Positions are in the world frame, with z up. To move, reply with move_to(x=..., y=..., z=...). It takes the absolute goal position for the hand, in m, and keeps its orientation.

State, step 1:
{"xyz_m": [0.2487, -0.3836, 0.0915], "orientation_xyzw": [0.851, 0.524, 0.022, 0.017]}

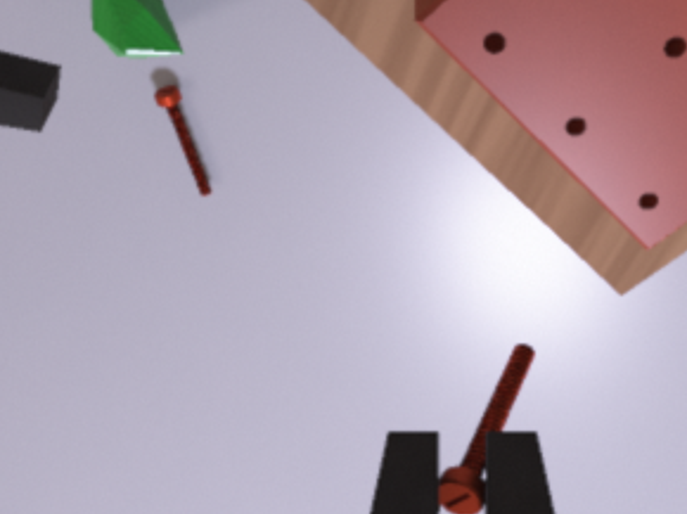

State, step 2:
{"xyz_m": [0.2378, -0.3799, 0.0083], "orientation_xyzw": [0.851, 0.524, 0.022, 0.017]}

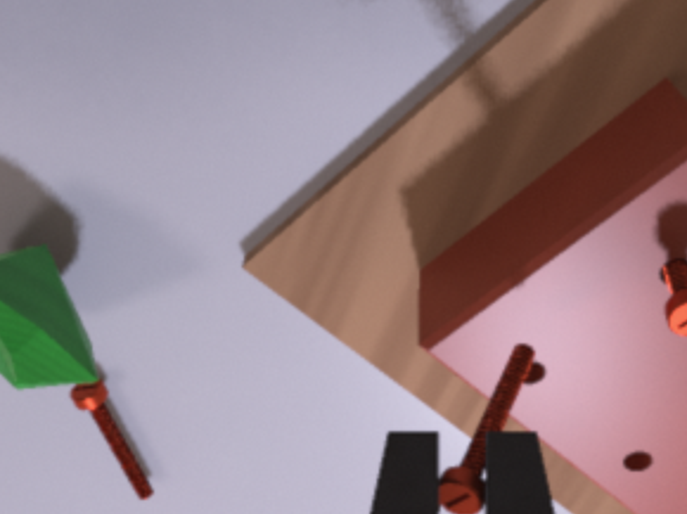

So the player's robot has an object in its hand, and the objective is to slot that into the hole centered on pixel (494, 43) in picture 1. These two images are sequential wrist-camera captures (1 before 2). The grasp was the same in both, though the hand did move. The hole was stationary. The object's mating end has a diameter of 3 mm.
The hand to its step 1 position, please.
move_to(x=0.2487, y=-0.3836, z=0.0915)

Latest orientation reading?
[0.851, 0.524, 0.022, 0.017]

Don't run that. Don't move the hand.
move_to(x=0.2378, y=-0.3799, z=0.0083)
